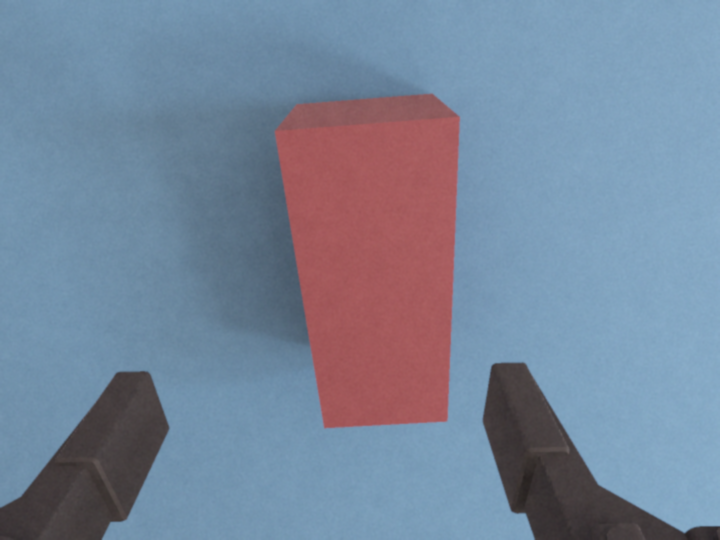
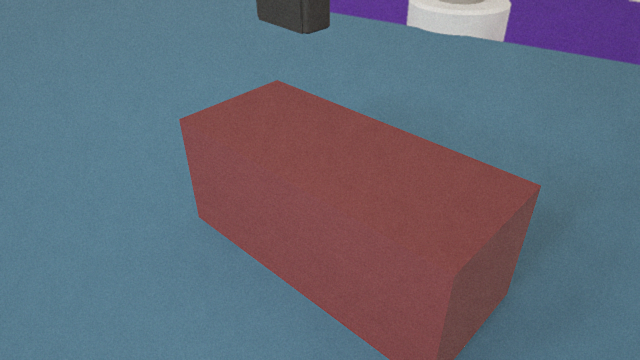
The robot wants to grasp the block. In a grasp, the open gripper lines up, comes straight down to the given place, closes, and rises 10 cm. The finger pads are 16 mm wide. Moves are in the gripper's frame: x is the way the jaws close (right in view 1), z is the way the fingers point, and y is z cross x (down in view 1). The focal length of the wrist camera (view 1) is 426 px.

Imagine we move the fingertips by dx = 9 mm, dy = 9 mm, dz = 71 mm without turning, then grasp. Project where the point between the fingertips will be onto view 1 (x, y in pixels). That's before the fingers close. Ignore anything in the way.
(361, 273)

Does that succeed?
Yes.

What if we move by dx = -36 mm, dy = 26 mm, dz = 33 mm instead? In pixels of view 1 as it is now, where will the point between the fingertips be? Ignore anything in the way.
(226, 382)

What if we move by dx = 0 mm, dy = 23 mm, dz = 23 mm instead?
(333, 396)

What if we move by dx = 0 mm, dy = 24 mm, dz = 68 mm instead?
(339, 313)
